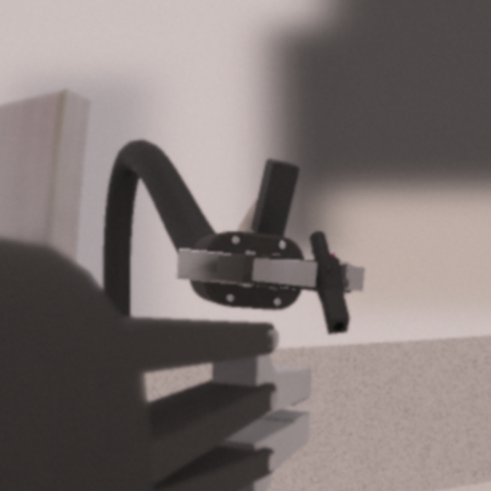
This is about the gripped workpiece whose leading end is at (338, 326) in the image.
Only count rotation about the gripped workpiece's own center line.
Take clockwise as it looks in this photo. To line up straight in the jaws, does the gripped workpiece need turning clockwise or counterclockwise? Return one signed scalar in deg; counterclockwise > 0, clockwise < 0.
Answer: -18
